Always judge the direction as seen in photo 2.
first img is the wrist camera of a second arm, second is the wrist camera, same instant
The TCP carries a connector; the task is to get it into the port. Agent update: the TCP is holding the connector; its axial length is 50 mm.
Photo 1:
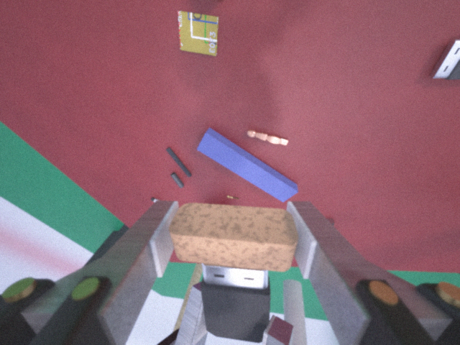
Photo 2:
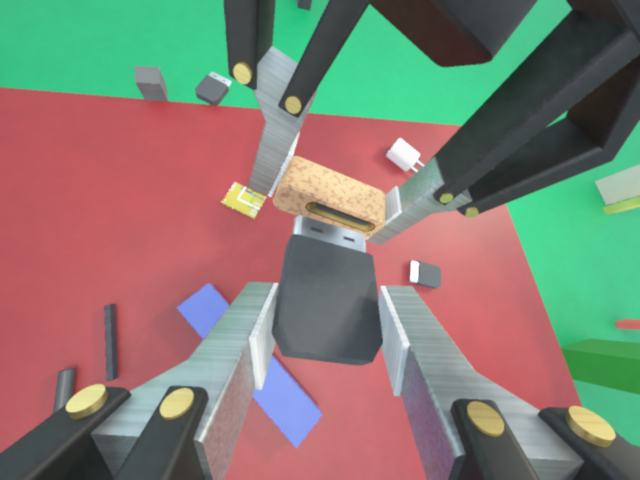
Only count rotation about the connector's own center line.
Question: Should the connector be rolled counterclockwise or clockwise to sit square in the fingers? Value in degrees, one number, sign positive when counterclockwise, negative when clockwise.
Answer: 23

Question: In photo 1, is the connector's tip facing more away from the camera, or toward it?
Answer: Toward

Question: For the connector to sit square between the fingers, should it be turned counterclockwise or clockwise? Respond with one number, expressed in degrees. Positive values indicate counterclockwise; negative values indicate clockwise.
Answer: 23
